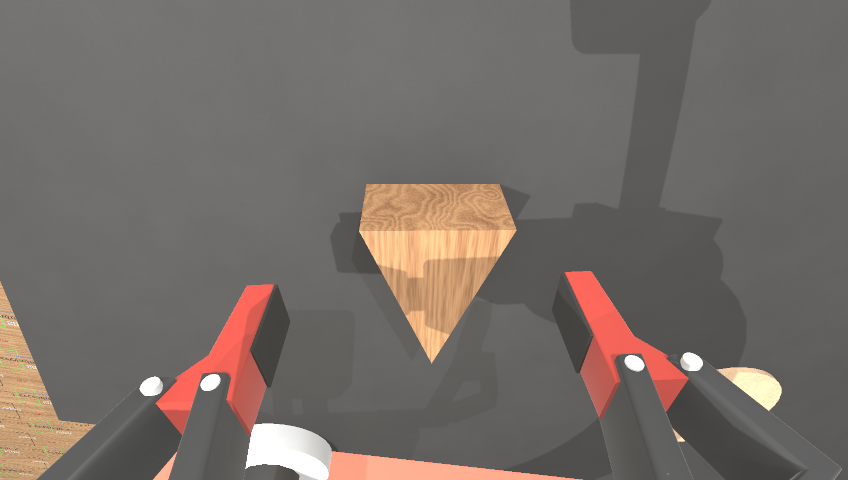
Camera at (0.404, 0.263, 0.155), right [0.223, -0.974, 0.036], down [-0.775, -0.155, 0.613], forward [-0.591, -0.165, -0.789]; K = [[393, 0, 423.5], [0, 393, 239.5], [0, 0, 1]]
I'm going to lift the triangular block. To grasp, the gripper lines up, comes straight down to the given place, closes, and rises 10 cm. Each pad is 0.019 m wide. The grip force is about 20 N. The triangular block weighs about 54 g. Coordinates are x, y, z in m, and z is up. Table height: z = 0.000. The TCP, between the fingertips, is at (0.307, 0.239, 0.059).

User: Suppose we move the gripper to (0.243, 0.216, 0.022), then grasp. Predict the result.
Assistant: It's held firmly, and lifts cleanly.

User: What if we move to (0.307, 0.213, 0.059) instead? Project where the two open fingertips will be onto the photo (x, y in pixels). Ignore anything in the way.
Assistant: (358, 312) and (621, 301)

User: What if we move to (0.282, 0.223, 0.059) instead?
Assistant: (324, 352) and (565, 341)

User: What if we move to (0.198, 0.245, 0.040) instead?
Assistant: (279, 411) and (452, 403)

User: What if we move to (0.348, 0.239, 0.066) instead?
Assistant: (280, 218) and (625, 205)
